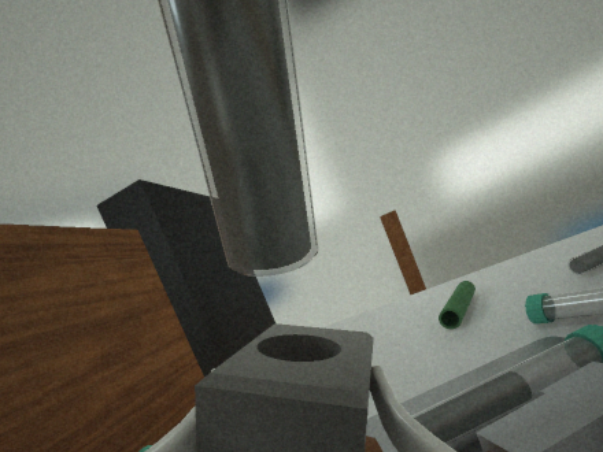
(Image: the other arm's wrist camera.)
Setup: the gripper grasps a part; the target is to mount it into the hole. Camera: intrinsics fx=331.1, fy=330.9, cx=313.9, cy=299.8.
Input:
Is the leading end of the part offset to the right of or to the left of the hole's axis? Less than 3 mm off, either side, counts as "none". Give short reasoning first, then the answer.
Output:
Tip at [274, 259], hole at [299, 346]
Gap along the axis ≈ 24.3 mm
Pushed straight in, it lands at [272, 364]
Its miss has a component of 26.3 px to the left
Scale that way ≈ 3.98 px/mm
Offset = 26.3 / 3.98 = 6.6 mm
Answer: Left
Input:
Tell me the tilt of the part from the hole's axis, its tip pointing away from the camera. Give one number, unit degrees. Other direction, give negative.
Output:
18
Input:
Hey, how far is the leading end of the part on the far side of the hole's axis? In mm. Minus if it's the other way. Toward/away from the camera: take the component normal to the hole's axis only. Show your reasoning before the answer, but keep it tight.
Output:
Tip at [274, 259], hole at [299, 346]
Gap along the axis ≈ 24.3 mm
Pushed straight in, it lands at [272, 364]
Its miss has a component of 18.1 px nearer to the camera
Scale that way ≈ 1.37 px/mm
Offset = 18.1 / 1.37 = 13.2 mm
Answer: -13.2
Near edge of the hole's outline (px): [300, 361]
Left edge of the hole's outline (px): [256, 345]
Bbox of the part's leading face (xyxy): [233, 244, 314, 276]
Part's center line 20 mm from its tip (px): [255, 160]
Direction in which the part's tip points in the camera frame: [0.12, 0.87, 0.47]
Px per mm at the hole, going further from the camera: 1.2
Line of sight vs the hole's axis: 72°
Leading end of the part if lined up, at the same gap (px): [302, 256]
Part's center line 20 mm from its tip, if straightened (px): [276, 162]
